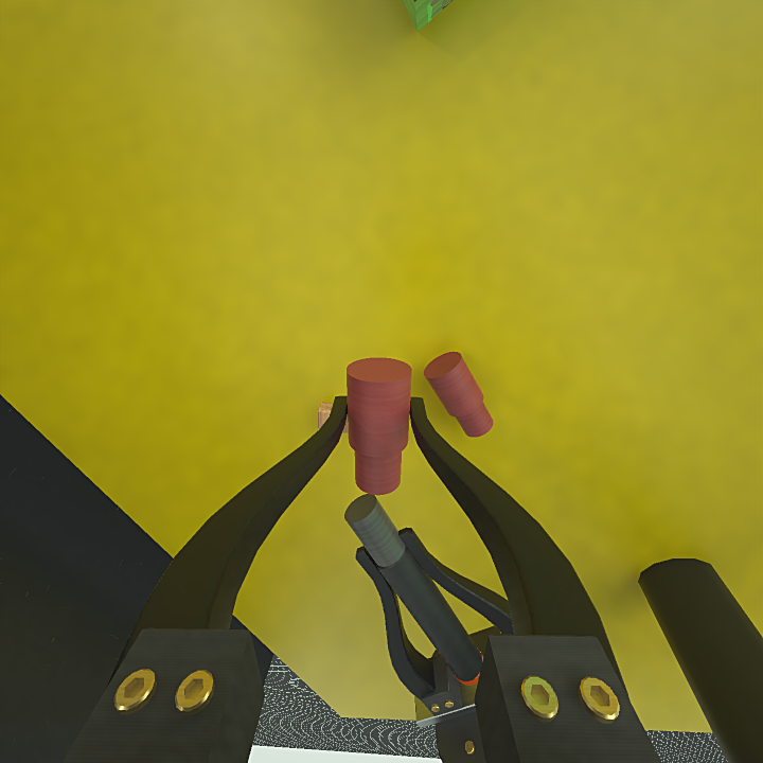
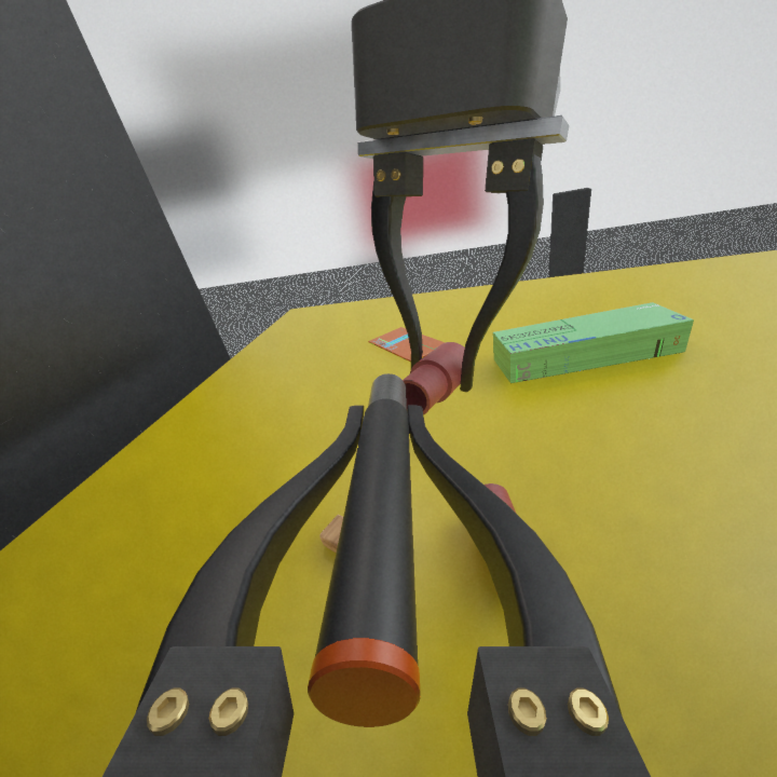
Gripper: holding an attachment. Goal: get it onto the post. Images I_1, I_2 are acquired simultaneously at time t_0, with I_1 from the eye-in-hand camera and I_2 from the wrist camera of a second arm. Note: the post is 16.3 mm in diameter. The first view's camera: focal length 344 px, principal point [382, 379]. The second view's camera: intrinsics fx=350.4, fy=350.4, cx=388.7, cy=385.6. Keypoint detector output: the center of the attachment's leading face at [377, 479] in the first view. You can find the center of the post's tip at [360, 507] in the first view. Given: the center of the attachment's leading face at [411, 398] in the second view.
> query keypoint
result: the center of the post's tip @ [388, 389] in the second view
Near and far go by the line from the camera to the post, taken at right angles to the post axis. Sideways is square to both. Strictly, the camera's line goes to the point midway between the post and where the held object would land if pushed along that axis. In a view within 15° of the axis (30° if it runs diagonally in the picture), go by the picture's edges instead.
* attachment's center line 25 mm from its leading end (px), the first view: [378, 432]
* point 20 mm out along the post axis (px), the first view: [337, 473]
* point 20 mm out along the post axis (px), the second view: [389, 374]
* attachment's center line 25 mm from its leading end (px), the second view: [432, 379]
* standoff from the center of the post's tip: 5 mm
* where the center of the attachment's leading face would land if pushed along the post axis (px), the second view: [411, 403]
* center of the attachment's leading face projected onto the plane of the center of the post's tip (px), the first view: [383, 487]
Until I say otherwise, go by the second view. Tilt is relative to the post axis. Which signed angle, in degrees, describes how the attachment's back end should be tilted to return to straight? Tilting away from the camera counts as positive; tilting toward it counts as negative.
+3°
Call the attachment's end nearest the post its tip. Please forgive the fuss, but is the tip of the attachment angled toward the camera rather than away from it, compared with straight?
No
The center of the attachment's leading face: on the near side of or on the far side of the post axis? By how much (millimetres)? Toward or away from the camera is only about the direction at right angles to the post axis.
7 mm to the far side
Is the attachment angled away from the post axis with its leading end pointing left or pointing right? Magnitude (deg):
29° left
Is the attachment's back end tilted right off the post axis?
yes
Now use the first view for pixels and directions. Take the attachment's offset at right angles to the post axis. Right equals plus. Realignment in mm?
-13 mm
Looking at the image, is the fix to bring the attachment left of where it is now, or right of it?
The fix is to bring it left.
